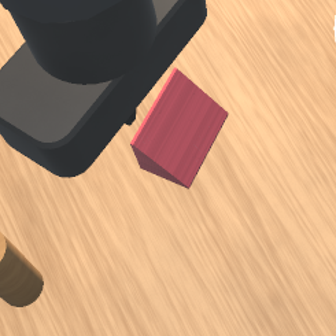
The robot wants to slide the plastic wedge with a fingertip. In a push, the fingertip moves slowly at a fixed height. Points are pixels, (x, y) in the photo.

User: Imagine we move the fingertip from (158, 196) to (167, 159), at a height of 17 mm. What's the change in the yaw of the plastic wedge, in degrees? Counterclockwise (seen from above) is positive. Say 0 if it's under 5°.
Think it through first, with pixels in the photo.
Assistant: In the photo, it goes mostly up.
The center of mass is at (175, 129).
The push's line passes through the center of mass.
Pushing up, through the center of mass, slides it with almost no turn.
Answer: 0
